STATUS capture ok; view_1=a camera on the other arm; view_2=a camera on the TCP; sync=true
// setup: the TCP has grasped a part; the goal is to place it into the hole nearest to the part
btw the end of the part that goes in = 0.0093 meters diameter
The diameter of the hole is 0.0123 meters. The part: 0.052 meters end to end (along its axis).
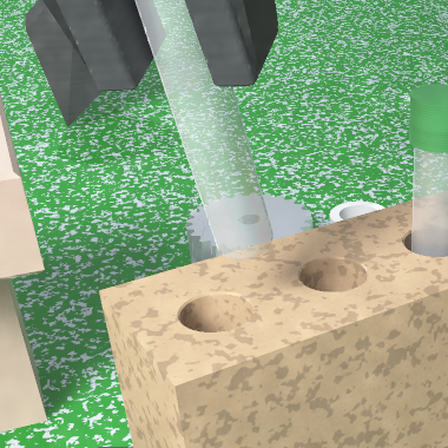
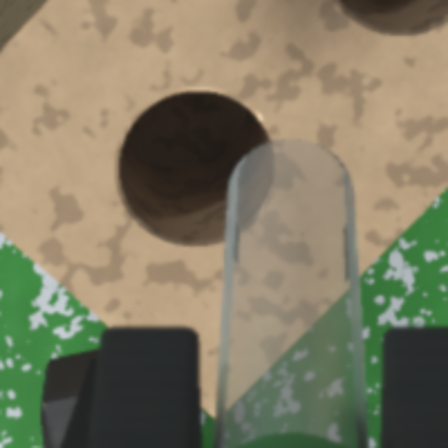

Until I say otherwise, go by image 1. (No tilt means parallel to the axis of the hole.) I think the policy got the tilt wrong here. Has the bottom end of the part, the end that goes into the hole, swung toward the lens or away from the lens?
away

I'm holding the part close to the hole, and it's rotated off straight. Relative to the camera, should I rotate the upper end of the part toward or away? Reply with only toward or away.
away

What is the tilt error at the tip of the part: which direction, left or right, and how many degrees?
Right, 9°

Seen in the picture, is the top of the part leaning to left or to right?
left

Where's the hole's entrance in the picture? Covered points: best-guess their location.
[216, 311]

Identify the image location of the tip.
[246, 244]

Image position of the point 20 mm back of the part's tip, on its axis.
[212, 133]

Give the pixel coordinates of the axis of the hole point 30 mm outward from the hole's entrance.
[194, 141]

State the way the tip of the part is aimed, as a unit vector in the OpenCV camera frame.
[0.12, 0.72, 0.69]

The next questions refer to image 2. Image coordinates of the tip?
[291, 190]

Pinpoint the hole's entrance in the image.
[197, 167]

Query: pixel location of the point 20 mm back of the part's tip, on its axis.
[291, 321]

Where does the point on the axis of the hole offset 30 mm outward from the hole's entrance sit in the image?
[229, 288]

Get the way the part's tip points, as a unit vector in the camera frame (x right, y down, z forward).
[0.00, -0.40, 0.92]

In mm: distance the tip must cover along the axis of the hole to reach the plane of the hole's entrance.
12.6 mm

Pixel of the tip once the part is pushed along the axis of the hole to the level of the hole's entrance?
[273, 146]

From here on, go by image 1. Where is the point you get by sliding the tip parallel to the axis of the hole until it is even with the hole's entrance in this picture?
[253, 310]
